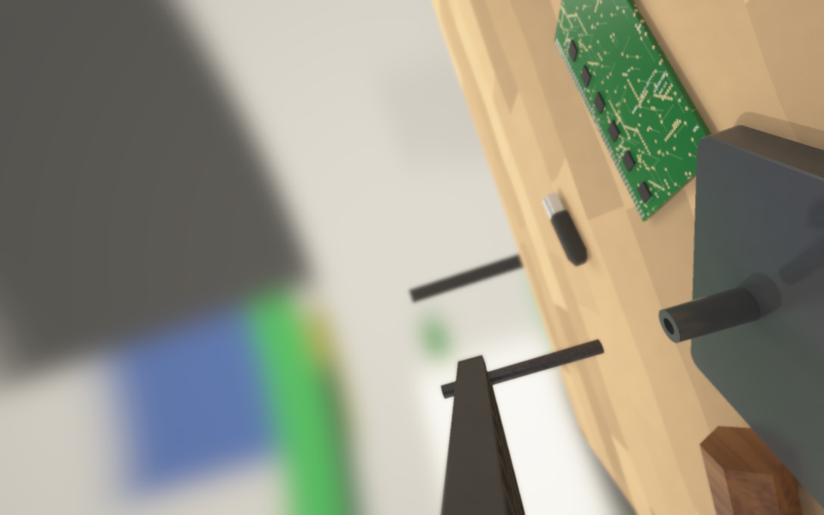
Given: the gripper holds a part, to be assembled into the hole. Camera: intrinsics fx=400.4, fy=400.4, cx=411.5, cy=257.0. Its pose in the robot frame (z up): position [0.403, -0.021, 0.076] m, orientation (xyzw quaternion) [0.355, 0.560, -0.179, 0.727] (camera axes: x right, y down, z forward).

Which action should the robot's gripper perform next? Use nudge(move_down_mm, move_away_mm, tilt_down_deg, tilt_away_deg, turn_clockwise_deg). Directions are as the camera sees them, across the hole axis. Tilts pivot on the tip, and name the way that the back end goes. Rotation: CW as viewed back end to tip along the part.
nudge(0.0, 0.2, 0, 0, 0)

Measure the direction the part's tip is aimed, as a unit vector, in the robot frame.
[0.00, 0.00, -1.00]

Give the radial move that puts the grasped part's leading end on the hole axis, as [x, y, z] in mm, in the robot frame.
[0.1, -0.1, 0.0]

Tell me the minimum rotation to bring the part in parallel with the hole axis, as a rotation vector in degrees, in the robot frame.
[0, 0, 0]

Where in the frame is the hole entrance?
(668, 326)

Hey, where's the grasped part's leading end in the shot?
(600, 346)

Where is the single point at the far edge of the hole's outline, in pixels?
(665, 327)

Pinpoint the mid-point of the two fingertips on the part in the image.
(475, 372)

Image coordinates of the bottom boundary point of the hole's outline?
(672, 334)

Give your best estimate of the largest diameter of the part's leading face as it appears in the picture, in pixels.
16

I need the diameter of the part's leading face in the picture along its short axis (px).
3

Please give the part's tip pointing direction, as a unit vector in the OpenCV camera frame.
[0.94, -0.32, -0.12]

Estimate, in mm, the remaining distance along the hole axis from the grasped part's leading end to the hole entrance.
19 mm
